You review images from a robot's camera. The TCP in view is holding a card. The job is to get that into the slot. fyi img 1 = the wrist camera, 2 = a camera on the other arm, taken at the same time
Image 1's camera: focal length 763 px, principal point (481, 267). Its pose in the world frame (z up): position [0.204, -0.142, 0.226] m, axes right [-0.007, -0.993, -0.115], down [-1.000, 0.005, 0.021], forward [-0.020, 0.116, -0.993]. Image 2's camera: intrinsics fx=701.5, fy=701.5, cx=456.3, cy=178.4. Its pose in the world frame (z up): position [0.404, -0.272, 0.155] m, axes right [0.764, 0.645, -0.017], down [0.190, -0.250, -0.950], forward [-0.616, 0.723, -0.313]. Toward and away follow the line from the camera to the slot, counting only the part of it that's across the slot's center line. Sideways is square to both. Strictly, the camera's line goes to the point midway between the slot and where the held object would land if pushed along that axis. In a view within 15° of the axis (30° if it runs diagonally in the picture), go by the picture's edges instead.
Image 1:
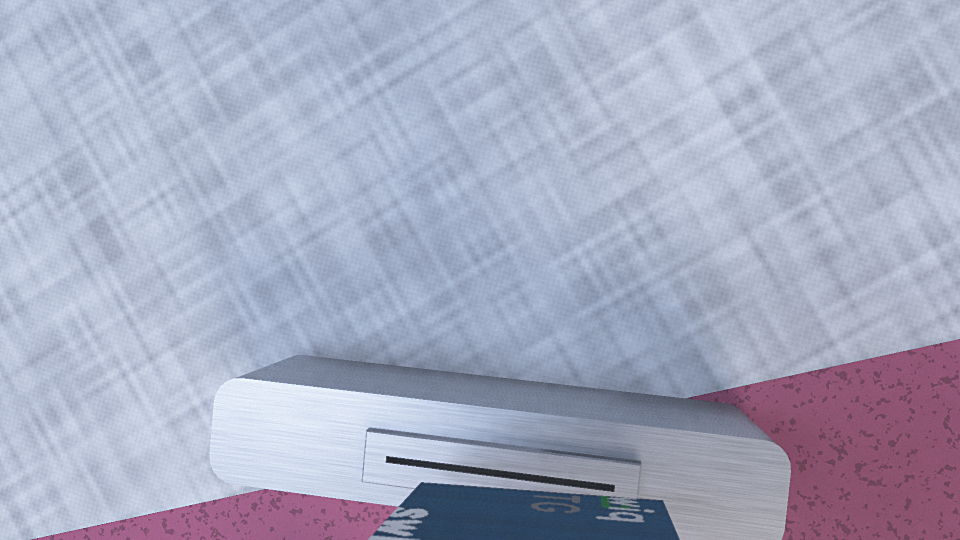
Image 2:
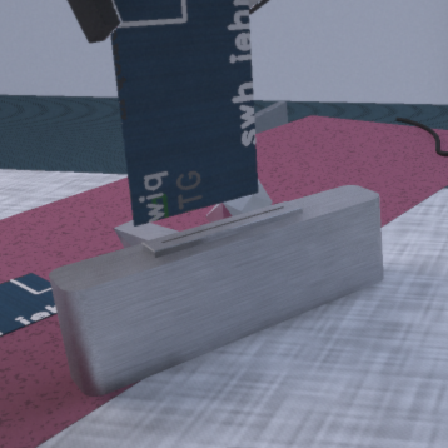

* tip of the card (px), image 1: (539, 492)
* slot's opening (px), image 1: (498, 473)
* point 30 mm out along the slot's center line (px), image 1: (484, 517)
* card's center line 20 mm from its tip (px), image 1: (534, 516)
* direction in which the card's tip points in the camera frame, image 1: [0.13, 0.05, 0.99]
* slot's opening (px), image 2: (226, 223)
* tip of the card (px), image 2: (200, 208)
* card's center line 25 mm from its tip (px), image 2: (195, 150)
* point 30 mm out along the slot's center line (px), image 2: (217, 155)
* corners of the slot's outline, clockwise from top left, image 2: (162, 241), (281, 207), (283, 207), (164, 242)
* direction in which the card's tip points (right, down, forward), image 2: [-0.05, 0.94, 0.35]
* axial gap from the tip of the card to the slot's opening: 9.5 mm
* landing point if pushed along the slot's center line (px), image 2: (203, 230)
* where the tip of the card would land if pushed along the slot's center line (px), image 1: (541, 480)

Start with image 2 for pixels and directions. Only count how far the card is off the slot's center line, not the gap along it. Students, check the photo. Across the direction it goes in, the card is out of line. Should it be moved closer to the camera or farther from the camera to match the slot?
Farther

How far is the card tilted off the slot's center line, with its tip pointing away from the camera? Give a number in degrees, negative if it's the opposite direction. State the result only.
3.3

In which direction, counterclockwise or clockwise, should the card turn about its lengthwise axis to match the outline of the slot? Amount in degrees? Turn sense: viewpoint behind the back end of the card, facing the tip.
3.4° clockwise

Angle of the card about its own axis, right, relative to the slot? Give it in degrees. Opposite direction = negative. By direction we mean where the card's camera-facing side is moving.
3.4

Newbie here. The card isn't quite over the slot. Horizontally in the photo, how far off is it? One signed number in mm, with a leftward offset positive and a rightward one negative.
+9.4 mm

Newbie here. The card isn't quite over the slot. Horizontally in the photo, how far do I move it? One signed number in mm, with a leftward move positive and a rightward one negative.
-9.4 mm

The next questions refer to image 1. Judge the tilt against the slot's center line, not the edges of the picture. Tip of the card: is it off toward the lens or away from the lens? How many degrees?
Away from the lens, 4.0°

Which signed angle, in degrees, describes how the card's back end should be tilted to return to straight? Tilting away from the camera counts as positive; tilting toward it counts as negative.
+4.0°
